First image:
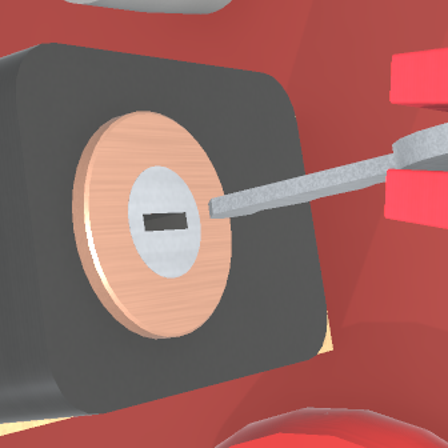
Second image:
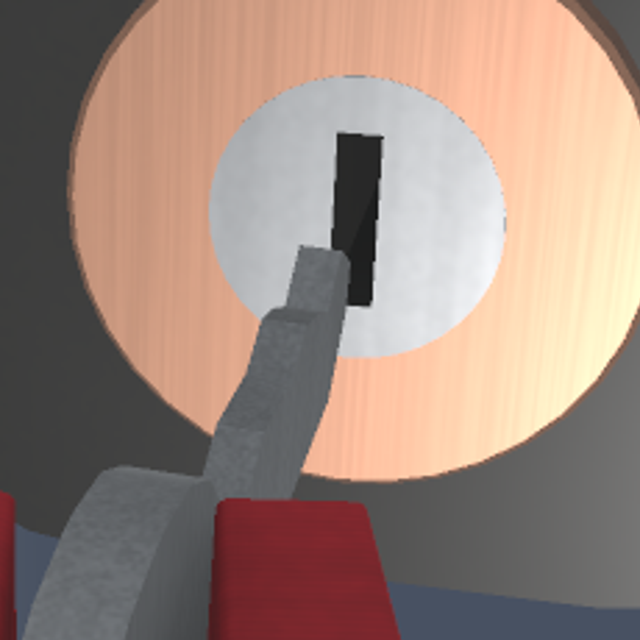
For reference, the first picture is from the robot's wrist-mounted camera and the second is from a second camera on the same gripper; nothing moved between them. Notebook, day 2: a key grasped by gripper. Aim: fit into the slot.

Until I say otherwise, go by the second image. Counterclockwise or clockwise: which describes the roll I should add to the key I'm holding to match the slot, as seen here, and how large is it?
Counterclockwise, 2°.
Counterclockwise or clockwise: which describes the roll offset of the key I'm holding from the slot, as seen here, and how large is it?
Clockwise, 2°.
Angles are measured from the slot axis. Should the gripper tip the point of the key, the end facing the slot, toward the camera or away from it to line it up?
Away from it
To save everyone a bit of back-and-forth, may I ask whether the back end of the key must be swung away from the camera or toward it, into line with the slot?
Toward
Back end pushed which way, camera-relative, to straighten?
Toward the camera.
